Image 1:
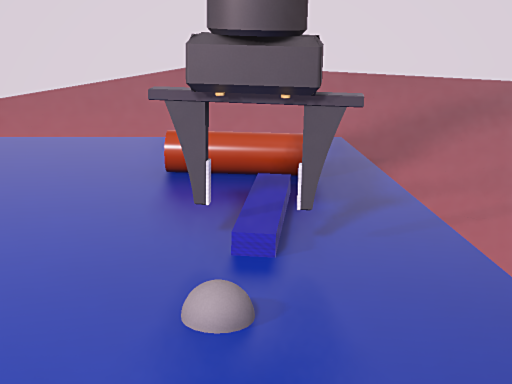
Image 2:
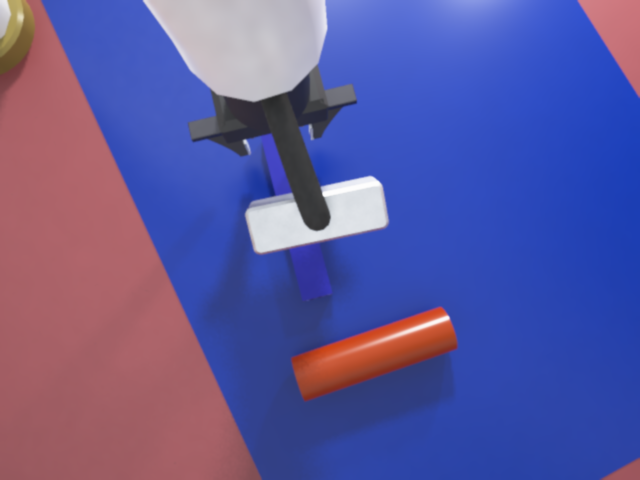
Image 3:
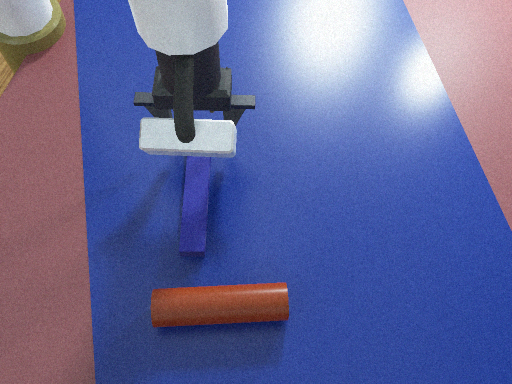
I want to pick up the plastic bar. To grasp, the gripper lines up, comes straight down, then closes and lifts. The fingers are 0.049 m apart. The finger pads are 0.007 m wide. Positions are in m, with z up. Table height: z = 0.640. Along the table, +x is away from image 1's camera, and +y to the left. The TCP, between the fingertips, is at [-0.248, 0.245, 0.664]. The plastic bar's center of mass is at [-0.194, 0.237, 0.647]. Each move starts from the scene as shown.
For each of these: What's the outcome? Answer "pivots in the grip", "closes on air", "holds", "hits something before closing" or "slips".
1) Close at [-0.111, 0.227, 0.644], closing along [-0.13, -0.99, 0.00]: closes on air
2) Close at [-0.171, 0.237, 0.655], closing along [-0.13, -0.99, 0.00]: closes on air
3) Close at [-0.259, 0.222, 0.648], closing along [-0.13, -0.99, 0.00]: hits something before closing
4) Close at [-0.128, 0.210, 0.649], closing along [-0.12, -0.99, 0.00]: hits something before closing
